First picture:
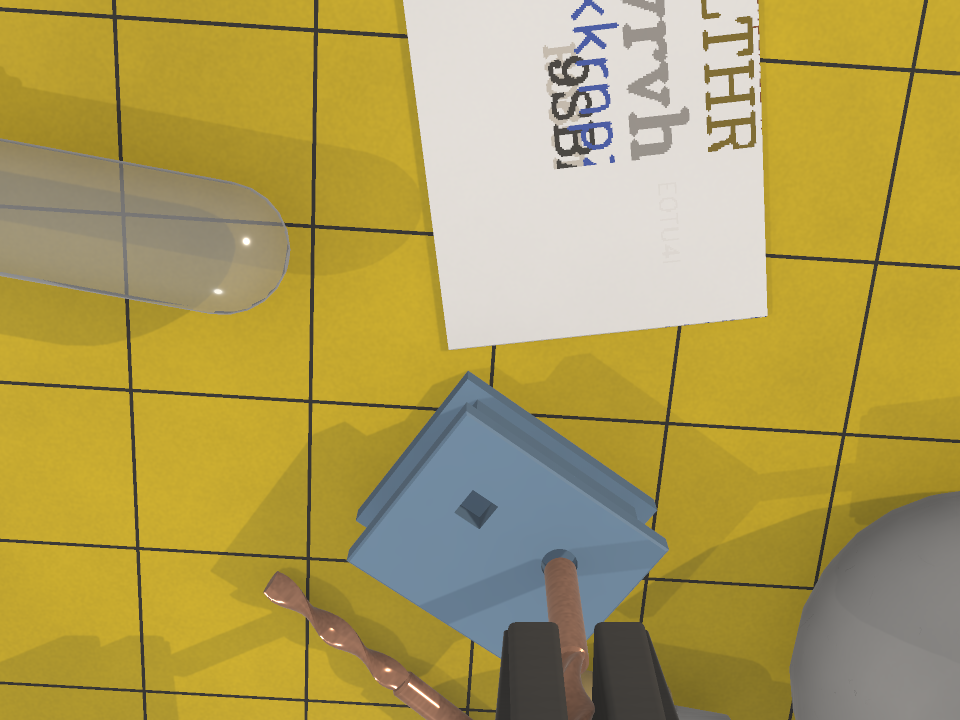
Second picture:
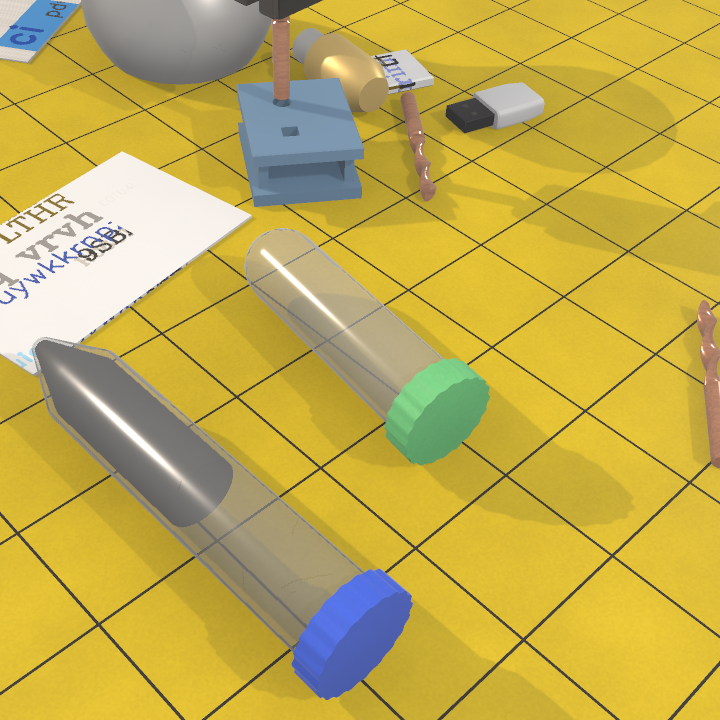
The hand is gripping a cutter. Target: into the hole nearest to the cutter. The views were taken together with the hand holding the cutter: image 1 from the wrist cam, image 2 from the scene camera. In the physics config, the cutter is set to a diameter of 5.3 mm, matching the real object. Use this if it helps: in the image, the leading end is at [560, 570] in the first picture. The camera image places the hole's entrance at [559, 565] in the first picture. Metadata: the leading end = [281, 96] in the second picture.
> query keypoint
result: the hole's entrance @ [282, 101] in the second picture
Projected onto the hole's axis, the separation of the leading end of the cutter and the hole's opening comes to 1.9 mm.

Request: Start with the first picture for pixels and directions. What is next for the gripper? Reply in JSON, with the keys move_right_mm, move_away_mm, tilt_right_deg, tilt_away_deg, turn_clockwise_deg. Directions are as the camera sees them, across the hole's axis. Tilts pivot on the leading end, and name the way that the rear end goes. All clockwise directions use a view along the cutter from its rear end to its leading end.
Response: {"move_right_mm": 0.0, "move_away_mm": 0.1, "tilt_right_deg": 0, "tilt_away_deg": 0, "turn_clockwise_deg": 0}
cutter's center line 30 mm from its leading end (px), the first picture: [573, 681]
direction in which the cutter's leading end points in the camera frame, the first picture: [0.01, -0.34, 0.94]
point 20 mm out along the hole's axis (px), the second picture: [281, 43]
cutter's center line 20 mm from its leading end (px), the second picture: [281, 37]
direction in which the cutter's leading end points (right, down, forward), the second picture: [-0.04, 0.71, 0.70]
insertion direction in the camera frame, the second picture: [-0.04, 0.71, 0.70]
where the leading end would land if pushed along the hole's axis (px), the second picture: [281, 102]
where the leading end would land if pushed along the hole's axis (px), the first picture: [559, 564]
